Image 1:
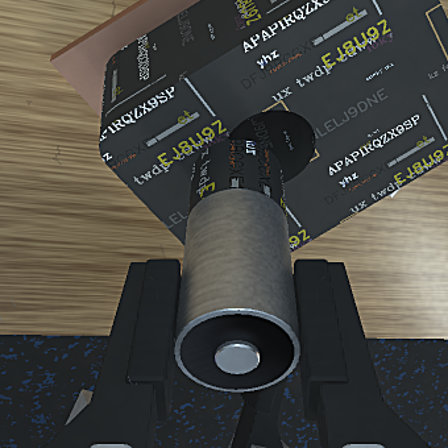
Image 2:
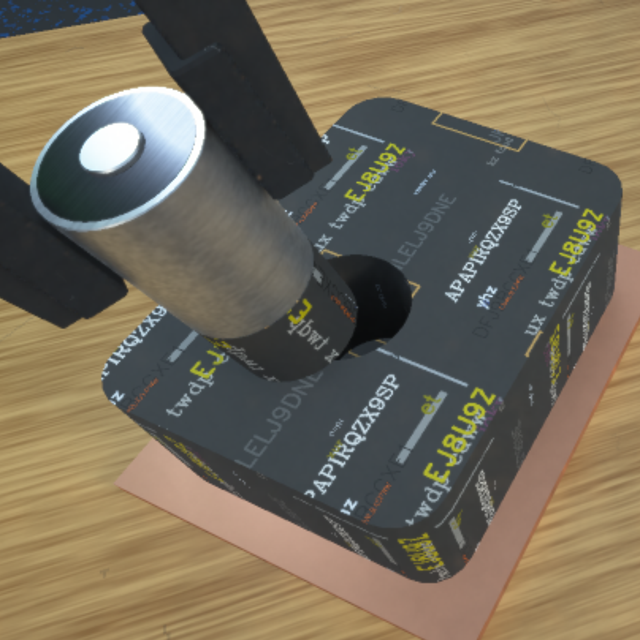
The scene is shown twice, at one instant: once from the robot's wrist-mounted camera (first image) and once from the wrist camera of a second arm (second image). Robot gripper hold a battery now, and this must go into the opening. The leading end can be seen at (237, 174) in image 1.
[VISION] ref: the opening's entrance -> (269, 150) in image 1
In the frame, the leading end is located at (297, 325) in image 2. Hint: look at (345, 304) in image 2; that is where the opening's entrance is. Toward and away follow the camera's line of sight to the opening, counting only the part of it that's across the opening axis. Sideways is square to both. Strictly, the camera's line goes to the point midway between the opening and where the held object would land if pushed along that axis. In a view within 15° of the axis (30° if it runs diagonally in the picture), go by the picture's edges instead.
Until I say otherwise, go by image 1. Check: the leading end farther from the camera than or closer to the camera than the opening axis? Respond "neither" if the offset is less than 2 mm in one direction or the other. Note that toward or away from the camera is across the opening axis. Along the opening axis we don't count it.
neither
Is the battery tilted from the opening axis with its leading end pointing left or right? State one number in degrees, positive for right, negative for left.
10
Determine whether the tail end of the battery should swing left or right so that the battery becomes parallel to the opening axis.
Right
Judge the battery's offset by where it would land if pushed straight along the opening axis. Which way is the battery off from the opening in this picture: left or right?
left
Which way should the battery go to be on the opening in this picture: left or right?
right
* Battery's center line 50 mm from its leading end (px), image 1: (237, 353)
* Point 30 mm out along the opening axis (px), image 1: (299, 231)
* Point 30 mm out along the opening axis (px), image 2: (299, 203)
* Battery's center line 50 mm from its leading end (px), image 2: (116, 153)
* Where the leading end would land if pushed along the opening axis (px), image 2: (304, 338)
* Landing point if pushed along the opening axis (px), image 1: (234, 163)
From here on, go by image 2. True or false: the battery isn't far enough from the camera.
True
